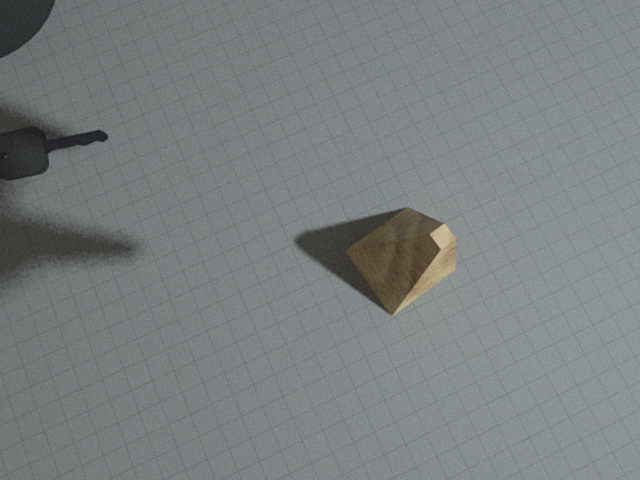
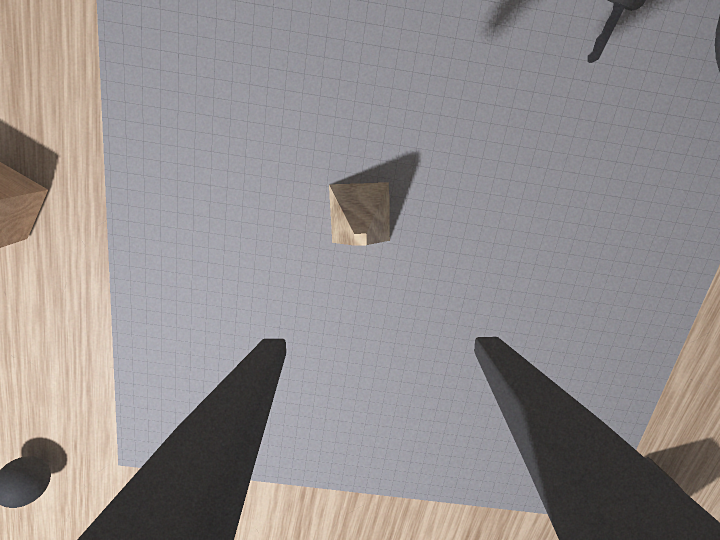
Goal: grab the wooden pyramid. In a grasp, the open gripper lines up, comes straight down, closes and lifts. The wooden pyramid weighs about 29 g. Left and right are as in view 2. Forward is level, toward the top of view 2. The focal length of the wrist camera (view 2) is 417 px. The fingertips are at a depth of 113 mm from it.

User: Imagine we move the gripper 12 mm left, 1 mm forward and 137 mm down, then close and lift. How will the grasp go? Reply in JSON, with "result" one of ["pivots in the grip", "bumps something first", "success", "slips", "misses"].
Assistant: {"result": "success"}

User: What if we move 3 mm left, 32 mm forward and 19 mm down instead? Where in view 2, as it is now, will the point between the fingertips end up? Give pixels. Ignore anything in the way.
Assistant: [367, 213]

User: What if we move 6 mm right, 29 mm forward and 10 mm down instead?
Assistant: [402, 232]

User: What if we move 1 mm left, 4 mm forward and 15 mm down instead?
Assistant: [374, 308]

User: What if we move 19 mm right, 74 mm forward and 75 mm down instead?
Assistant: [424, 78]

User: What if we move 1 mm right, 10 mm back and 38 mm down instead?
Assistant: [376, 317]

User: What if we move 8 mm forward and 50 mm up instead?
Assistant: [397, 463]

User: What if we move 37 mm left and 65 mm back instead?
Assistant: [260, 526]

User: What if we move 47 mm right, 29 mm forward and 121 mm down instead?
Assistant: [460, 182]
